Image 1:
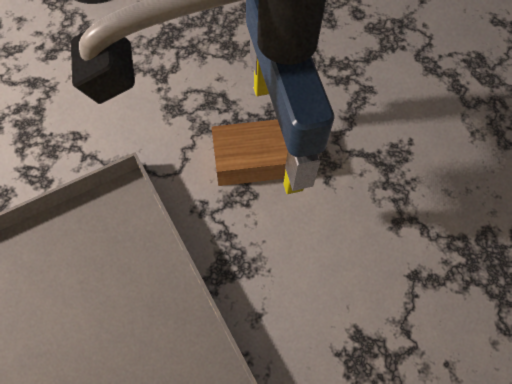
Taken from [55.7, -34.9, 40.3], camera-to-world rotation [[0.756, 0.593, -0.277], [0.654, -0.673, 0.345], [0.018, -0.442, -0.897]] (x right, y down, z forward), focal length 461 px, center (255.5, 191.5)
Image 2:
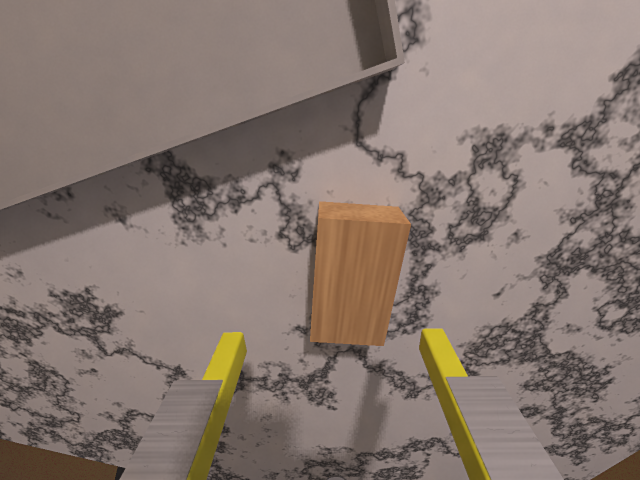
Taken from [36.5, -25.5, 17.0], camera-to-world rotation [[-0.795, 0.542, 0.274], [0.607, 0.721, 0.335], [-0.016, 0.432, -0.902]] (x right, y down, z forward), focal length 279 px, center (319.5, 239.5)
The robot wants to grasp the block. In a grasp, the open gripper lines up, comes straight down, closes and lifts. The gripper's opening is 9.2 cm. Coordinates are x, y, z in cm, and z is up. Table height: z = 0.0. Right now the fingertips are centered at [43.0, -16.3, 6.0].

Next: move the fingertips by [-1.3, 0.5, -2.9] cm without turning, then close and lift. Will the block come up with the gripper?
No.

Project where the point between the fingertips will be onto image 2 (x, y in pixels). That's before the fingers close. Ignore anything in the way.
[352, 300]

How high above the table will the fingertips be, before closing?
3.1 cm

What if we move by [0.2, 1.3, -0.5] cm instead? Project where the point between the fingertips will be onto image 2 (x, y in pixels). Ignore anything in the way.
[342, 348]

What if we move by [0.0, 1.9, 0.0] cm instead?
[352, 361]
